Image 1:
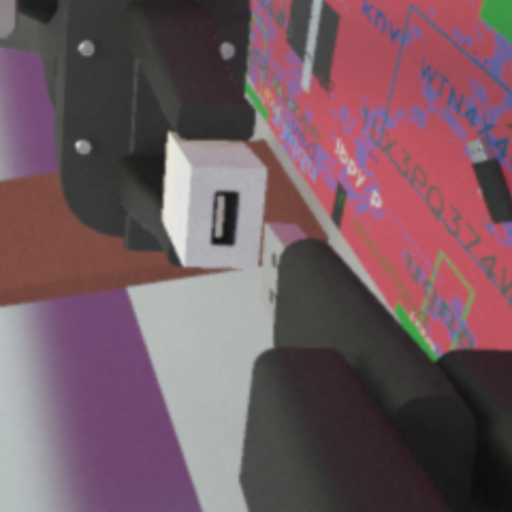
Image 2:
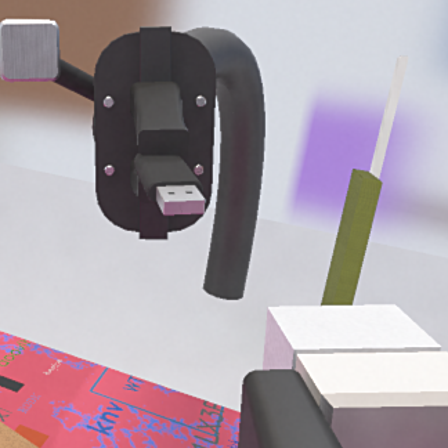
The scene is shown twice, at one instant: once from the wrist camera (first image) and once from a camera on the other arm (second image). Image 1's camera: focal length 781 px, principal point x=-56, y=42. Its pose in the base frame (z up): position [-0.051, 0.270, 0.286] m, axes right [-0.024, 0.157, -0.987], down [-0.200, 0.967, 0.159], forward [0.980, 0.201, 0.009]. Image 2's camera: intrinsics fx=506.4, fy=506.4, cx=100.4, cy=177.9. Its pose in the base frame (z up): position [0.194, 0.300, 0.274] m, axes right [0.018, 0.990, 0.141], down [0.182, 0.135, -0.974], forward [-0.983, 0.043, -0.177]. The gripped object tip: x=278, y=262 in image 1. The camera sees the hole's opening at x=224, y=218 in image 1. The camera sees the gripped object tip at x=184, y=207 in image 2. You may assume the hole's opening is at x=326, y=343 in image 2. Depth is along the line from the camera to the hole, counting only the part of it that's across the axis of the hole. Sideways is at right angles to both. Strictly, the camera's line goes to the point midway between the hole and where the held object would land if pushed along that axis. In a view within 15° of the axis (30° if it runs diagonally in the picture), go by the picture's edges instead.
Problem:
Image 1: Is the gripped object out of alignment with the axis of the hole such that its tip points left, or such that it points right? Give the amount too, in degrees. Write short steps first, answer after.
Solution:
Tip at x=278, y=262
20 mm back along its center line: x=325, y=331
If it were straight, that would be at x=334, y=342
The difference has a component of 9.9 px left
At about 8.56 px/mm, that's 9.9 / 8.56 = 1.2 mm
Its tail end leans asin(1.2 / 20) = 3° that way, so its tip points right
Answer: 3 degrees right
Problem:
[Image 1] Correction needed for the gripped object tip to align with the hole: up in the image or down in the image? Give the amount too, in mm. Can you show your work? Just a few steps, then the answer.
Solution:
Tip at x=278, y=262, hole at x=224, y=218
Gap along the axis ≈ 54.2 mm
Pushed straight in, it lands at x=190, y=138
Its miss has a component of 79.6 px up in the image
Scale that way ≈ 4.37 px/mm
Offset = 79.6 / 4.37 = 18.2 mm
Answer: 18.2 mm down
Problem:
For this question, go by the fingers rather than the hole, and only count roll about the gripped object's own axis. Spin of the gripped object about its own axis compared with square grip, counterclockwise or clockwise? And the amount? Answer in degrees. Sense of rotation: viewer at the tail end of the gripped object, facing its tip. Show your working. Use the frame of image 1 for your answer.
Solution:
Across its tip, its midline runs from x=261, y=261 to x=294, y=262
Square in the fingers, that would run from x=261, y=261 to x=294, y=262
So it's rolled about 0°
Answer: 0 degrees
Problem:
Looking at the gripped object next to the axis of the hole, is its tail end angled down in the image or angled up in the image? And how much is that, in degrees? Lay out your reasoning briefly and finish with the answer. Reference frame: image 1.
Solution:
Tip at x=278, y=262
20 mm back along its center line: x=325, y=331
If it were straight, that would be at x=334, y=342
The difference has a component of 10.1 px up in the image
At about 7.47 px/mm, that's 10.1 / 7.47 = 1.4 mm
Its tail end leans asin(1.4 / 20) = 4° that way, so its tip points down in the image
Answer: 4 degrees up
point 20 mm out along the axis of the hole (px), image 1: x=253, y=263
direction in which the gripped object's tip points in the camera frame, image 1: [0.13, -0.15, 0.98]
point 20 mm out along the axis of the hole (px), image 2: x=288, y=291
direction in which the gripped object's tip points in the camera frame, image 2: [0.07, 0.33, -0.94]
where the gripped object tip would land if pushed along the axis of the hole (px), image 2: x=232, y=304
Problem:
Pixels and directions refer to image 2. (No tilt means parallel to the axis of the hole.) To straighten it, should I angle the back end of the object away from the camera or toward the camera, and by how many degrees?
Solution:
Away from the camera, 5 degrees
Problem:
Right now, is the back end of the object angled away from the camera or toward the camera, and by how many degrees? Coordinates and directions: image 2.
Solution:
Toward the camera, 5 degrees
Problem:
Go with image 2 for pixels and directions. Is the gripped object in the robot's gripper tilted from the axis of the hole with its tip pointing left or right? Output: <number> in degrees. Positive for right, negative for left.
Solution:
2
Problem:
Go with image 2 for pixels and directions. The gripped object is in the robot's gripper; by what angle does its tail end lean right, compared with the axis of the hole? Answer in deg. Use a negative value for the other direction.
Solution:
-2
